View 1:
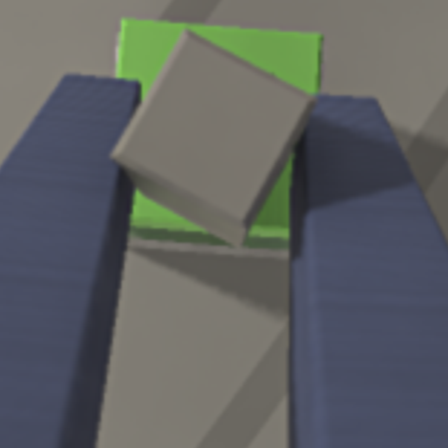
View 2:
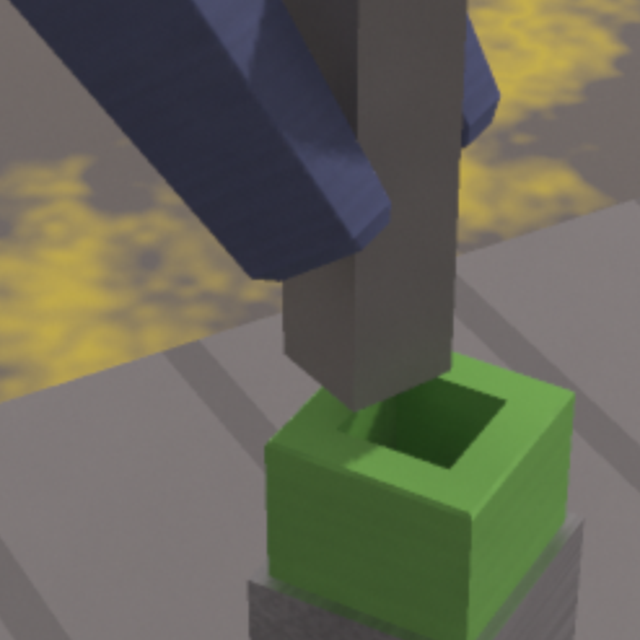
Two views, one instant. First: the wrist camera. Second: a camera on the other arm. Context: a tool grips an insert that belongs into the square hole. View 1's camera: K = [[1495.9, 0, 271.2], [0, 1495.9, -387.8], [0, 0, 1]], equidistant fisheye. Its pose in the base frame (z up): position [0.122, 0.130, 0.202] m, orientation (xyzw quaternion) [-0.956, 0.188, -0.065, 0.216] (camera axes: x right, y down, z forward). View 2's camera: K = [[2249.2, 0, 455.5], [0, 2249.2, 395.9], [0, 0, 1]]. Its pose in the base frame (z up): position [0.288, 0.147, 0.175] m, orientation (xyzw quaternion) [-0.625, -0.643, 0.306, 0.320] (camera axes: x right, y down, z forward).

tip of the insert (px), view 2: x=367, y=366
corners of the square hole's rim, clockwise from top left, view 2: x=397, y=363, x=508, y=400, x=449, y=470, x=335, y=429
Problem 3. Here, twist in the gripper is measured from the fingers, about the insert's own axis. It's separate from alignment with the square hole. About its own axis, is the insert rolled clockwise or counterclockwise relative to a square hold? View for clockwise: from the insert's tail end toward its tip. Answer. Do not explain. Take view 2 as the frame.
clockwise
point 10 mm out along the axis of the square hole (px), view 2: x=425, y=324
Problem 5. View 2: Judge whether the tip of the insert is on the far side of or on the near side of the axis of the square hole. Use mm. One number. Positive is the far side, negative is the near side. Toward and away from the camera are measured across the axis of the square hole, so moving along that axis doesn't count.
1.9
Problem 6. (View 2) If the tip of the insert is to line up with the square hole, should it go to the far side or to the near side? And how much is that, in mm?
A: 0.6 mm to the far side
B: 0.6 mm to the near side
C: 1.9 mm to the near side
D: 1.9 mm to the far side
C
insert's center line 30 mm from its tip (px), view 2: x=371, y=66
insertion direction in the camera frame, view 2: [-0.03, 0.79, 0.61]
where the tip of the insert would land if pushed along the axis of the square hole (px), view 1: x=217, y=178
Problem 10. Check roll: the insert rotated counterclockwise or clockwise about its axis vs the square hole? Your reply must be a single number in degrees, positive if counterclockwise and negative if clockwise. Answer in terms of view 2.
-24
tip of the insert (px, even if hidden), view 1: x=217, y=175
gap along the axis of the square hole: 3.8 mm
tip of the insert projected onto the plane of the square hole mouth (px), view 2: x=366, y=401
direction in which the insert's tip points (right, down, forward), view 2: [-0.04, 0.80, 0.60]
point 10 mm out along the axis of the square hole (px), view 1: x=215, y=113
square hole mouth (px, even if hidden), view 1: x=214, y=125
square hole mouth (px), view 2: x=422, y=415
